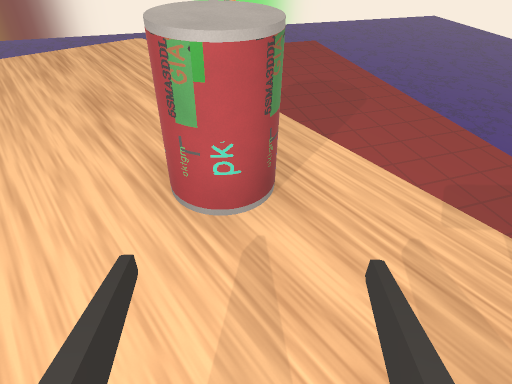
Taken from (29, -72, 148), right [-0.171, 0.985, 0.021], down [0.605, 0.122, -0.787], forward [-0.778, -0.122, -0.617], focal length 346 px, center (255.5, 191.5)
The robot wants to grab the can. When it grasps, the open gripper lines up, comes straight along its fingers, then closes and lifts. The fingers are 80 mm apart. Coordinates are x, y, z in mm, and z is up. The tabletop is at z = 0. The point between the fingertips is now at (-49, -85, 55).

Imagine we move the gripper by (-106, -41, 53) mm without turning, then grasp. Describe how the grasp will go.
It's held firmly, and lifts cleanly.
